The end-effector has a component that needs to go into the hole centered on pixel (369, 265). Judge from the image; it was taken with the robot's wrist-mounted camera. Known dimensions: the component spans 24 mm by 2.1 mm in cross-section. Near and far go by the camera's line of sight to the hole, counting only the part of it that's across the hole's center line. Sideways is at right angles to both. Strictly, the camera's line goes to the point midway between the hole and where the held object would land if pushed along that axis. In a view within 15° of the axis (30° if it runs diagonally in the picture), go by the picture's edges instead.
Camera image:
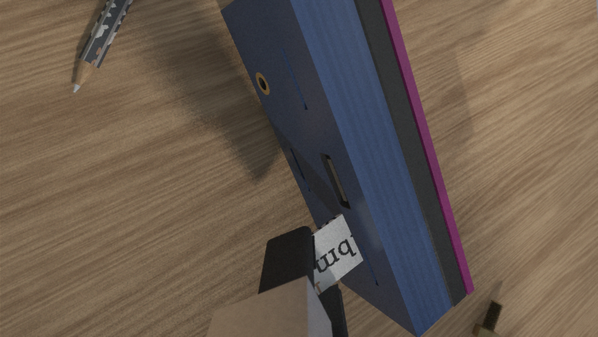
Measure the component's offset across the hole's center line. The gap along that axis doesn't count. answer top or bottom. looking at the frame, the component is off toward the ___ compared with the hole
top
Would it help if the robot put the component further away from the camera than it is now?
Yes
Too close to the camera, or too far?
Too close.
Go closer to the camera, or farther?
Farther.
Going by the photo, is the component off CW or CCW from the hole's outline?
It's off 5° CCW.
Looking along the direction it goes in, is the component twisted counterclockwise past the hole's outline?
Yes.
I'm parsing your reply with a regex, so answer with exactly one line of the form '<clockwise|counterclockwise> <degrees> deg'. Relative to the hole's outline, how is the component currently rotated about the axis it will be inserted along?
counterclockwise 5 deg
